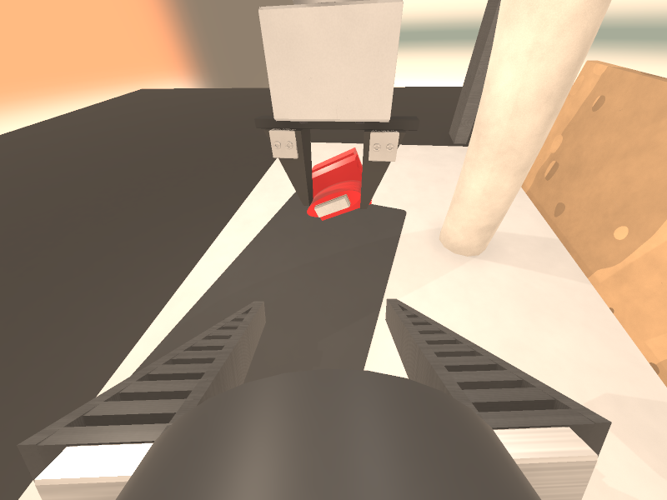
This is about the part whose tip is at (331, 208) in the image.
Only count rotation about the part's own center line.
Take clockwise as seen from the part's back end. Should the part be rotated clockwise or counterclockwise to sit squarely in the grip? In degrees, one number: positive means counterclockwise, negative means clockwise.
24
